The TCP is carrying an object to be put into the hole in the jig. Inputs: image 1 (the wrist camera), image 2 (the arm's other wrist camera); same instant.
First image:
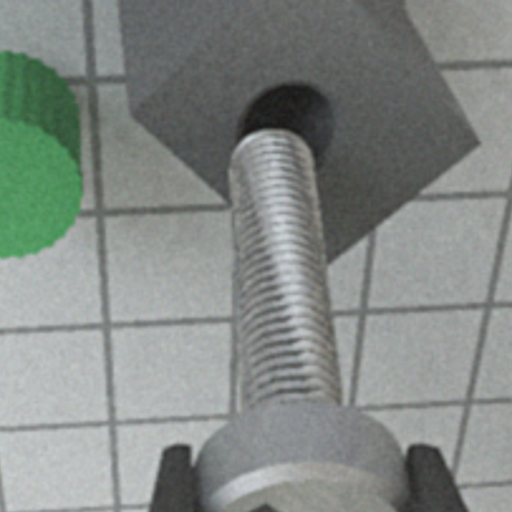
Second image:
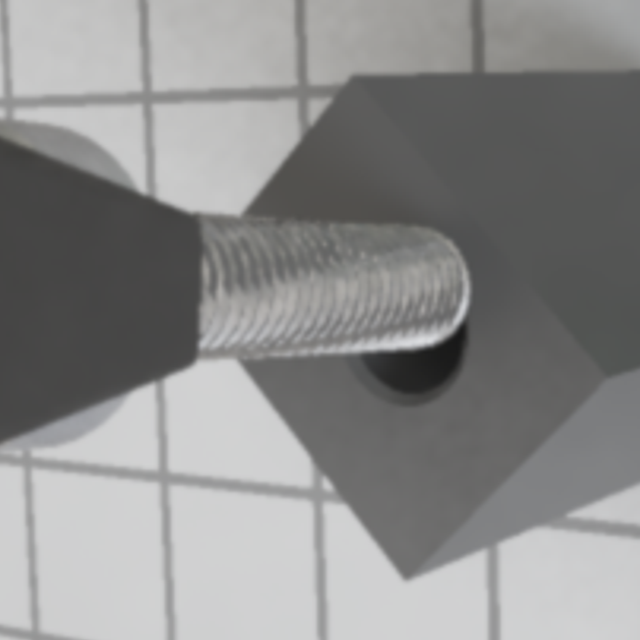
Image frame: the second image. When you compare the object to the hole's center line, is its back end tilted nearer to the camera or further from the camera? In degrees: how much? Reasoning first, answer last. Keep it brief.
Leading end at (417, 287)
30 mm back along its center line: (244, 286)
If it were straight, that would be at (220, 324)
The difference has a component of 29.3 px nearer to the camera
At about 9.42 px/mm, that's 29.3 / 9.42 = 3.1 mm
Its back end leans asin(3.1 / 30) = 6° that way, so its leading end points further from the camera
Answer: 6° nearer

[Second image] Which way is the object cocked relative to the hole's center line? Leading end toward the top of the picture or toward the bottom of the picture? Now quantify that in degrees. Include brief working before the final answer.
Leading end at (417, 287)
30 mm back along its center line: (244, 286)
If it were straight, that would be at (220, 324)
The difference has a component of 31.7 px toward the top of the picture
At about 12.07 px/mm, that's 31.7 / 12.07 = 2.6 mm
Its back end leans asin(2.6 / 30) = 5° that way, so its leading end points toward the bottom of the picture
Answer: 5° down

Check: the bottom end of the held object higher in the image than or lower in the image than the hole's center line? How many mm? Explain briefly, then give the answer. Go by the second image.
Leading end at (417, 287), hole at (402, 329)
Gap along the axis ≈ 0.9 mm
Pushed straight in, it lands at (422, 286)
Its miss has a component of 37.6 px toward the top of the picture
Scale that way ≈ 10.28 px/mm
Offset = 37.6 / 10.28 = 3.7 mm
Answer: 3.7 mm higher

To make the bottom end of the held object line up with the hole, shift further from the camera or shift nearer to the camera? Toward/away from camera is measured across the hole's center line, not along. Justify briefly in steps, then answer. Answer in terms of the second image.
The second image: leading end at (417, 287), hole at (402, 329)
The first image: leading end at (271, 163), hole at (290, 131)
Let g be the gap along the axis, d the offset away from the second image's camera, and s the offset downward in the second image
s ≈ -3.7 mm
In the second image it looks -2.3 mm out along the axis: 0.57 g + 0.82 d + 0.01 s = -2.3
In the first image it looks -3.8 mm across the axis (right is positive): 0.99 d + 0.13 s = -3.8
Solving: g = 0.9 mm, d = -3.4 mm
Answer: further

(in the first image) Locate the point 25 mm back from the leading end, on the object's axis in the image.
(281, 279)

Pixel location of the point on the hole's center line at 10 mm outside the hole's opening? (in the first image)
(301, 167)

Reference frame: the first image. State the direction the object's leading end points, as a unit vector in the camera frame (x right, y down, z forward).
[0.00, -0.74, 0.67]

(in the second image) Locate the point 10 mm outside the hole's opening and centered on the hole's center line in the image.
(342, 342)

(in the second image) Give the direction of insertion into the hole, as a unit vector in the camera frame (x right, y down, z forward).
[0.56, -0.09, 0.82]

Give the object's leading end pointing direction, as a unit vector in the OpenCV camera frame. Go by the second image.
[0.49, 0.01, 0.87]

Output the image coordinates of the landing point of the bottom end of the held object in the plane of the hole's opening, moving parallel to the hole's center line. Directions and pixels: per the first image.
(270, 160)

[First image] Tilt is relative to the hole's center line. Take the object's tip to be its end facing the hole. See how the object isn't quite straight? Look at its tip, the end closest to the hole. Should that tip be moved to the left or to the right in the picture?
Left

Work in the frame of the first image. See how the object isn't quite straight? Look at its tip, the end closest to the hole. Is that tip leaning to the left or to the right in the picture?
Right
